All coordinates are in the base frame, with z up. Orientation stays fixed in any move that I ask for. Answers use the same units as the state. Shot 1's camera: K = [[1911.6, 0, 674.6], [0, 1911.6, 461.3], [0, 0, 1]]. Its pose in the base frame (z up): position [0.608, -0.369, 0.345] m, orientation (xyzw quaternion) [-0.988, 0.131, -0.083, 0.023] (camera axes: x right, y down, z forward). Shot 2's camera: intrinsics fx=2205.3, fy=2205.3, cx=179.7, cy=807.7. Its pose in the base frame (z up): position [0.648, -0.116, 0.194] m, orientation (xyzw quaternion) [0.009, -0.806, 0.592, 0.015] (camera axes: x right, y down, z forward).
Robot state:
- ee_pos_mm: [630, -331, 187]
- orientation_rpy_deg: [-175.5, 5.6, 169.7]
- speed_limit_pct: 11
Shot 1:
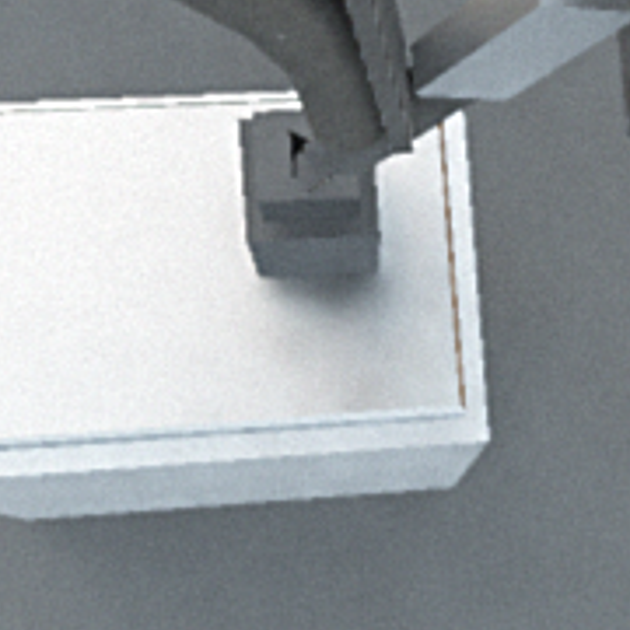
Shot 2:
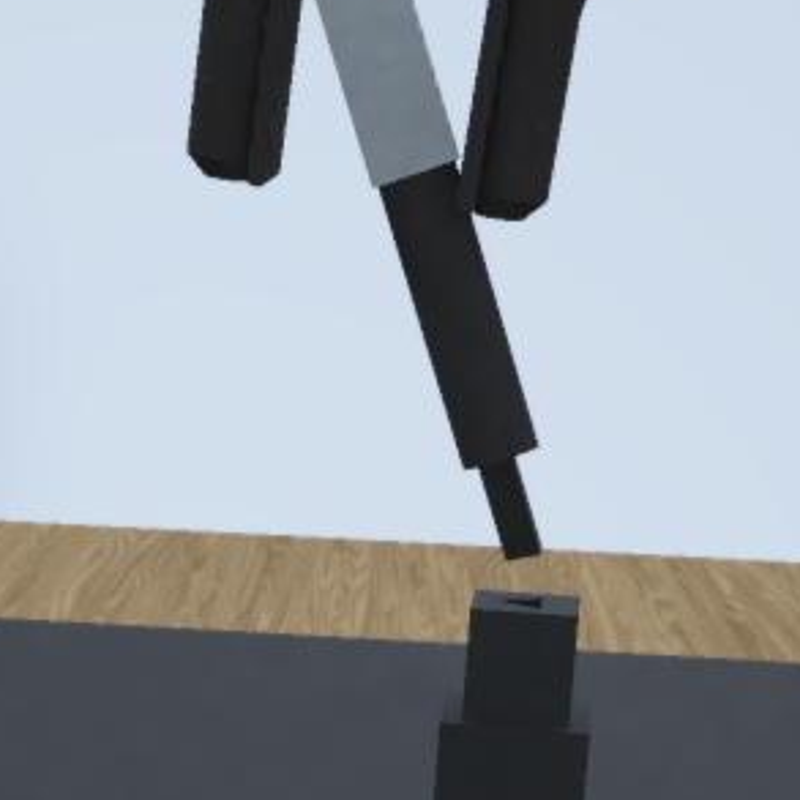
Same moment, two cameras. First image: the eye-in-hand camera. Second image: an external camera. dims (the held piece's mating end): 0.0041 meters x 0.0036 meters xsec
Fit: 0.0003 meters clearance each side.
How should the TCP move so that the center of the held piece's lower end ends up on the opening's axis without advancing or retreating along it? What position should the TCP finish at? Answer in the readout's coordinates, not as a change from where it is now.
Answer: [631, -328, 187]

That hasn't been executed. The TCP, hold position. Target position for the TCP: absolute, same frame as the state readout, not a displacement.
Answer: [630, -331, 187]

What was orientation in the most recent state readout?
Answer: [-175.5, 5.6, 169.7]
